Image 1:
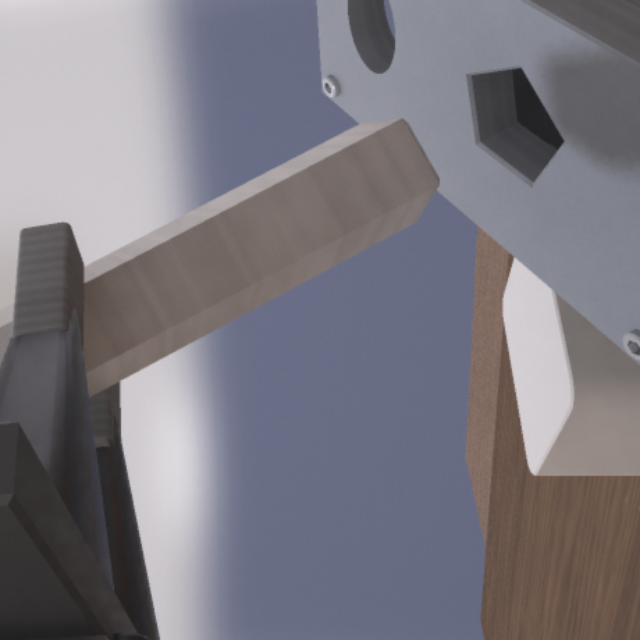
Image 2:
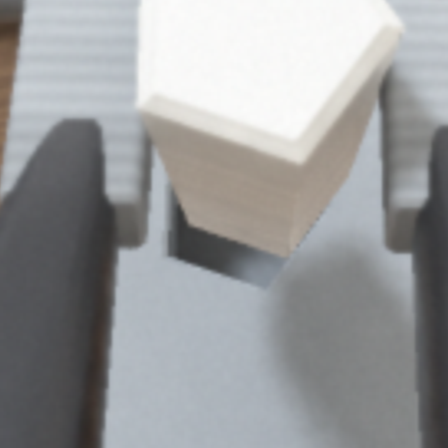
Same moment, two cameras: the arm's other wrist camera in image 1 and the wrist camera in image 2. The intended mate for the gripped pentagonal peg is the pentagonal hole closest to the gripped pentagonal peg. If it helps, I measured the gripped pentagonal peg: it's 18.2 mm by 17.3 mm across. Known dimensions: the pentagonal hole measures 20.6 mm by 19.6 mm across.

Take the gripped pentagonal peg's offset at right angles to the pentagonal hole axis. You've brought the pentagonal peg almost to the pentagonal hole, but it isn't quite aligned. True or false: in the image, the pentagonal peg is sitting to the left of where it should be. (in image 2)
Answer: False
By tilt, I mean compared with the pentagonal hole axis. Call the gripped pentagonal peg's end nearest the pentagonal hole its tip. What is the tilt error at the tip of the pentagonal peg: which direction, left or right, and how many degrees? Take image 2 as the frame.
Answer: Left, 4°
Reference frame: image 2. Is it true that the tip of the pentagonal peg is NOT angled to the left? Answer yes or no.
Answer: no
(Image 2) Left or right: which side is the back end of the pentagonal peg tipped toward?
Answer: Right
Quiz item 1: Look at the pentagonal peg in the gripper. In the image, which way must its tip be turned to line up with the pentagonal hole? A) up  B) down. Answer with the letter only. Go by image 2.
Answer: B
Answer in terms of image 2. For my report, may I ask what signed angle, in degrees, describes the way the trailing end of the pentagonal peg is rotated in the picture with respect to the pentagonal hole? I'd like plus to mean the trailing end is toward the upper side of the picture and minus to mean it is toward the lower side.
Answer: -2°
